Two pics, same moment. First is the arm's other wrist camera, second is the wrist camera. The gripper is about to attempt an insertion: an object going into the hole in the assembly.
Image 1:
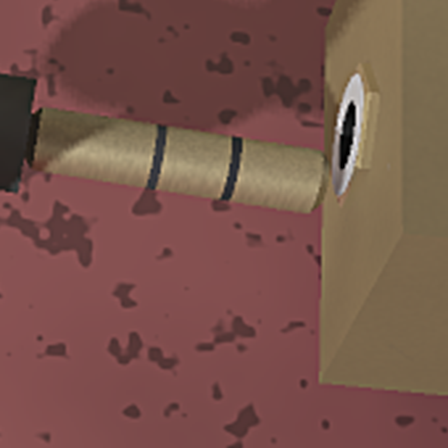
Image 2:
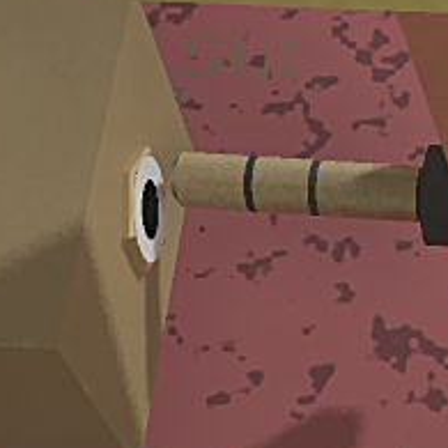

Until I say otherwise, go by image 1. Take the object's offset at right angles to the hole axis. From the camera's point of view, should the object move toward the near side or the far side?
Toward the far side.
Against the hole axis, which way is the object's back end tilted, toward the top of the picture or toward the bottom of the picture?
Up
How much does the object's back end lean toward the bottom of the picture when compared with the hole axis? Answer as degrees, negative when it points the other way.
-4
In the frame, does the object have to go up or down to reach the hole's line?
It has to go up in the frame.
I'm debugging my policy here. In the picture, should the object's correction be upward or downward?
Upward
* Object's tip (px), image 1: [323, 183]
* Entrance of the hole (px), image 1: [347, 135]
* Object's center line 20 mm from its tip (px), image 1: [125, 152]
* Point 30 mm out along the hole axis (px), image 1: [50, 108]
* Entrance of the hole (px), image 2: [150, 209]
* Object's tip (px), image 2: [176, 179]
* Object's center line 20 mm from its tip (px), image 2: [343, 189]
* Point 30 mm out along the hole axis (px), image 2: [408, 222]
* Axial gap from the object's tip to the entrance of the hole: 2.0 mm
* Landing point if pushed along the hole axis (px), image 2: [159, 178]
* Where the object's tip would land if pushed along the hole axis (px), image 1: [343, 185]
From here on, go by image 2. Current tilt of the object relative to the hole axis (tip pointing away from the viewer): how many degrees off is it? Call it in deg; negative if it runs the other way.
3
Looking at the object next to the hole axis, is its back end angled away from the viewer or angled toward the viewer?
Toward
